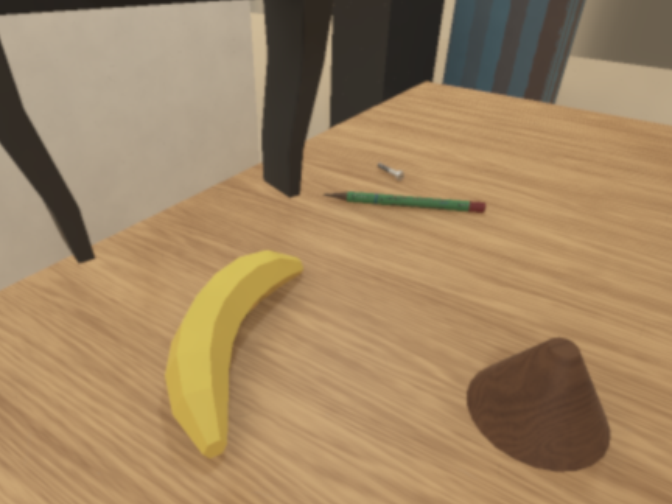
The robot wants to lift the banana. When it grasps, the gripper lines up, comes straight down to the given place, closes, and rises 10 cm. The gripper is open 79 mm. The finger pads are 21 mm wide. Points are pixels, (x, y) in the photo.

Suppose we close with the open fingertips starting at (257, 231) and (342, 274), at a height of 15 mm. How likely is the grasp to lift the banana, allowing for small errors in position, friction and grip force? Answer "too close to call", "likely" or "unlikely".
unlikely
